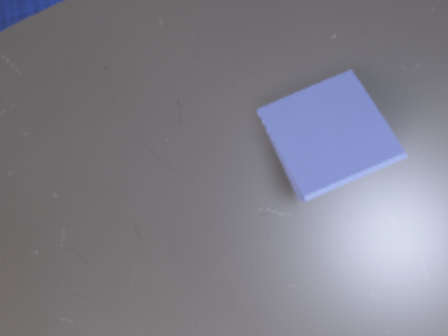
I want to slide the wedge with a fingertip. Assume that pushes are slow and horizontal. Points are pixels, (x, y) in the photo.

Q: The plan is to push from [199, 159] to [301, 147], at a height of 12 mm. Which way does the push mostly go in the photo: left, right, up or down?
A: right

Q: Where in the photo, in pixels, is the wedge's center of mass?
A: [333, 145]

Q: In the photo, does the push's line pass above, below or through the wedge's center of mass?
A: Through it

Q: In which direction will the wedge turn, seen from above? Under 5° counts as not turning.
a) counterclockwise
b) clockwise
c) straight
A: c
